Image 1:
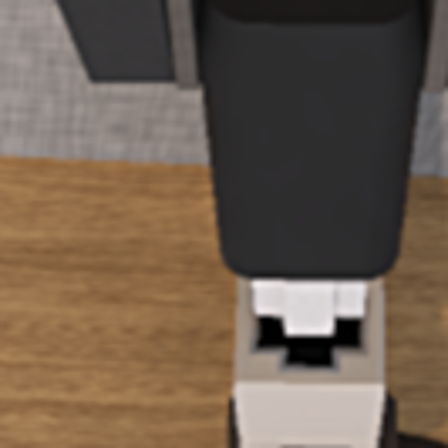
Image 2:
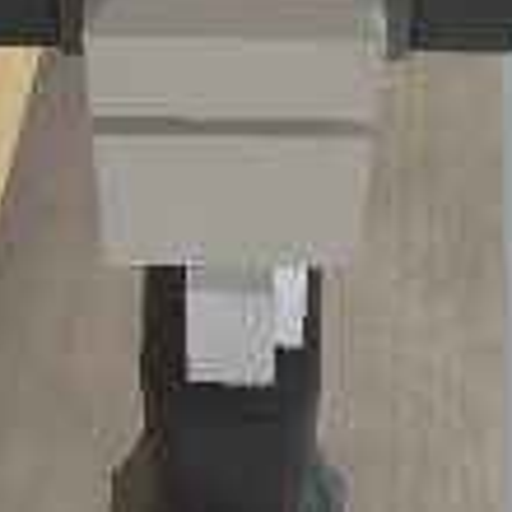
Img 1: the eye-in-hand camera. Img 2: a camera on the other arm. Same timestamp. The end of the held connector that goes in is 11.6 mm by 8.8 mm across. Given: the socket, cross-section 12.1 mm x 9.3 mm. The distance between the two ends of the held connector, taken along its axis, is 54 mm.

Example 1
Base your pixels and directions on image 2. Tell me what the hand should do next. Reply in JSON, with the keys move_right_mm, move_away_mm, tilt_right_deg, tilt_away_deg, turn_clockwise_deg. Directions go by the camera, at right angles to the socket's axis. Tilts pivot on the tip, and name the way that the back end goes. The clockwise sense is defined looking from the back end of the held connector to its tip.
{"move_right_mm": -0.1, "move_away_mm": -0.1, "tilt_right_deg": 0, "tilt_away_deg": 0, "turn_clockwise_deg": 0}
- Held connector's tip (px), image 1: (309, 289)
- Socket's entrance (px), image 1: (309, 321)
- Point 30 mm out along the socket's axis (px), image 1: (311, 185)
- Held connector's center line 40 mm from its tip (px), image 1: (311, 71)
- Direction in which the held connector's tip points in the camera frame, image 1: [-0.04, 0.50, 0.86]
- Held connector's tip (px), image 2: (232, 221)
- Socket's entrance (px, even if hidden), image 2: (232, 160)
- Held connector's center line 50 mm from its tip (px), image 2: (230, 485)
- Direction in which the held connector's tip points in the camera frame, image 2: [0.03, -0.50, -0.86]
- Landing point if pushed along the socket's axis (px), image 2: (233, 159)
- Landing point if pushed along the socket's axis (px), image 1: (309, 322)

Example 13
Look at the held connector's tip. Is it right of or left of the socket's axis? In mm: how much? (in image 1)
Left, 0.1 mm
